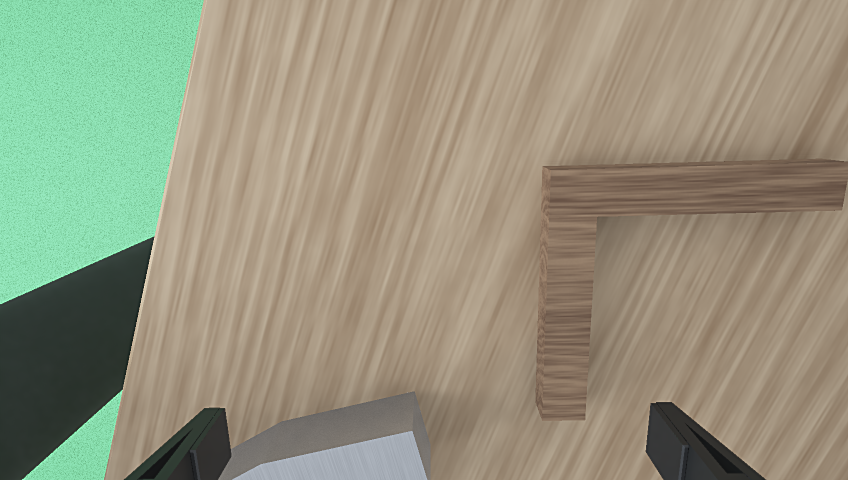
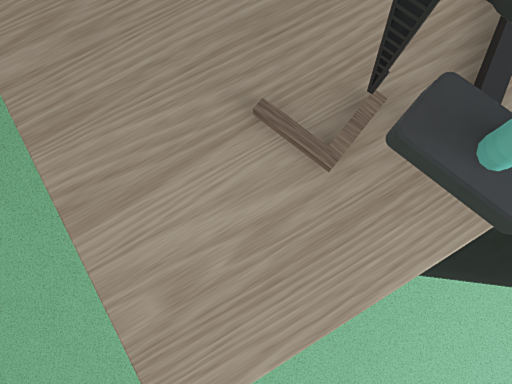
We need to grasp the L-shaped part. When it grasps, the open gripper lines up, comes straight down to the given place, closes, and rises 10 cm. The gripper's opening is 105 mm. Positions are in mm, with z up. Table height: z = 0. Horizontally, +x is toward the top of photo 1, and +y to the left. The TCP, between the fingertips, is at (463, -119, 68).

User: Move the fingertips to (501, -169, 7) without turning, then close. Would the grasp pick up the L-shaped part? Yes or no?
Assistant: No

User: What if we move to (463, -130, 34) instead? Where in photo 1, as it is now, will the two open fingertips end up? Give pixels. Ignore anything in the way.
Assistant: (308, 365) and (639, 360)

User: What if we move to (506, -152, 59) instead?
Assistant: (360, 259) and (787, 251)

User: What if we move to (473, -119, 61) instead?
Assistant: (235, 380) and (640, 375)

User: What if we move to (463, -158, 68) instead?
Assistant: (385, 433) and (808, 428)

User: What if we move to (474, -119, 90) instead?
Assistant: (181, 451) and (699, 446)
